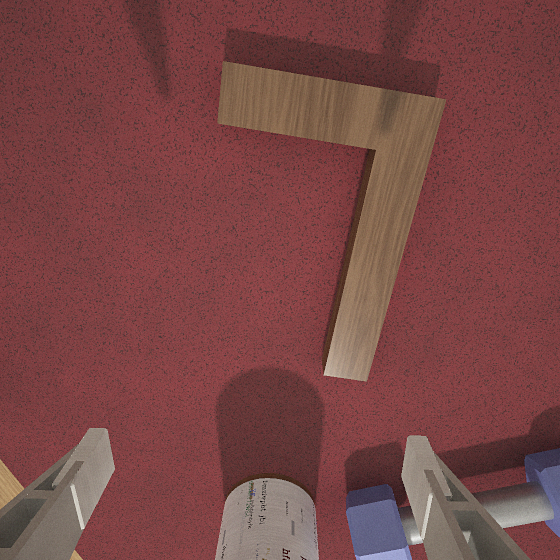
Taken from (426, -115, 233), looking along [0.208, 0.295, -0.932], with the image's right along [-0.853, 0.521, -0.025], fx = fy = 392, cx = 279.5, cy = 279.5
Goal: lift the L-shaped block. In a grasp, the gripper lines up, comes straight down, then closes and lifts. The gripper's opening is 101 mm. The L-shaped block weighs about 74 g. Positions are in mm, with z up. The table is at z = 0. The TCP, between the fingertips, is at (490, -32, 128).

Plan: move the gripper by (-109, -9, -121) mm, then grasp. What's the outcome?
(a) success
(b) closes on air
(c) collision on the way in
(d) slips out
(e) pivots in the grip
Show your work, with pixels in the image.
Open fingertips: (337, 202) and (515, 204)
Their height above the table: 7 mm
Way in: clear.
The fingers overlap it by 11 mm from their tips.
Width at the pads: 28 mm
Once gripped, the pads press on it head-on.
Weight: about 74 g
Center of mass: (351, 207), 18 mm horizontally from the middle of where it's gripped
The pads can hold that.
Answer: a
